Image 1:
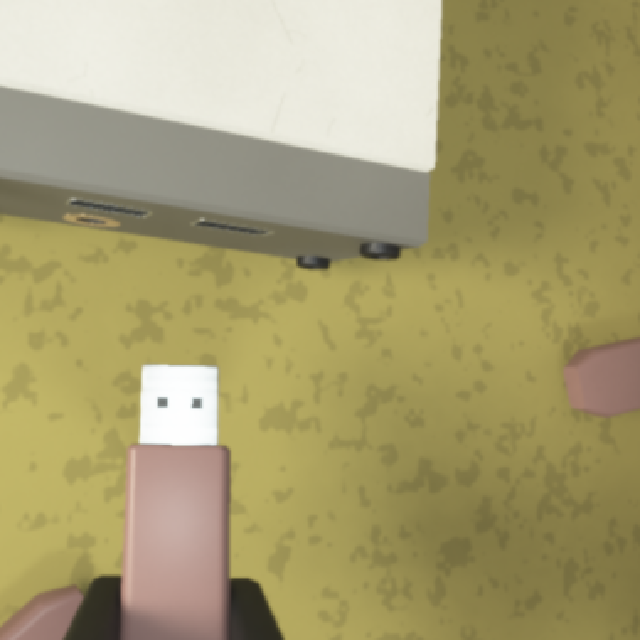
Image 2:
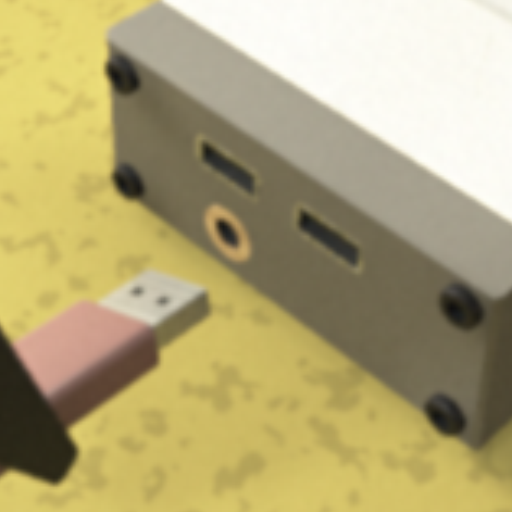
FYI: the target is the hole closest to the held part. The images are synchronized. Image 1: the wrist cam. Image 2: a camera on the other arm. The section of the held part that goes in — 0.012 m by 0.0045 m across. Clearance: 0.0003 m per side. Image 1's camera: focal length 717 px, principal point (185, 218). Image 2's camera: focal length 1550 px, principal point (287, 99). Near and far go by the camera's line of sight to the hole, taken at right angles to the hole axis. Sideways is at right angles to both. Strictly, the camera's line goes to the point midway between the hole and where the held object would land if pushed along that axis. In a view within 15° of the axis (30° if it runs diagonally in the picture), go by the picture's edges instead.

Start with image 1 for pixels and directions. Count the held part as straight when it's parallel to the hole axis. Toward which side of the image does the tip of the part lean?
Left

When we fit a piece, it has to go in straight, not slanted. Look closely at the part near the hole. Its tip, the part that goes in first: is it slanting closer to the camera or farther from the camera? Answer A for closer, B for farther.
B

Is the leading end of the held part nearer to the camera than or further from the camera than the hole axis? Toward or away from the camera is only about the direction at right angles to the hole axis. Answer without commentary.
nearer

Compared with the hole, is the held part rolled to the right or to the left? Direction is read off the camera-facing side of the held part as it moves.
left
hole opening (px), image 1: (232, 228)
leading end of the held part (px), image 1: (180, 366)
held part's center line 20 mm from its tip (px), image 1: (177, 499)
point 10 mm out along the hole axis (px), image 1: (226, 286)
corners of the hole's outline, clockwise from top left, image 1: (192, 224), (202, 220), (272, 231), (259, 235)
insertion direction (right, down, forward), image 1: [0.10, -0.98, 0.18]
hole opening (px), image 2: (328, 237)
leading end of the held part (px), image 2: (180, 291)
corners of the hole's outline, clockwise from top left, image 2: (298, 204), (360, 247), (358, 271), (297, 228)
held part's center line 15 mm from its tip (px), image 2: (105, 341)
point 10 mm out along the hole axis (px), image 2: (282, 272)
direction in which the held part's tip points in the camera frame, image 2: [0.65, -0.38, 0.66]
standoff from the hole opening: 23.9 mm
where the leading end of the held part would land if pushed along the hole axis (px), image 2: (294, 209)
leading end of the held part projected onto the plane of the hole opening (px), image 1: (195, 220)
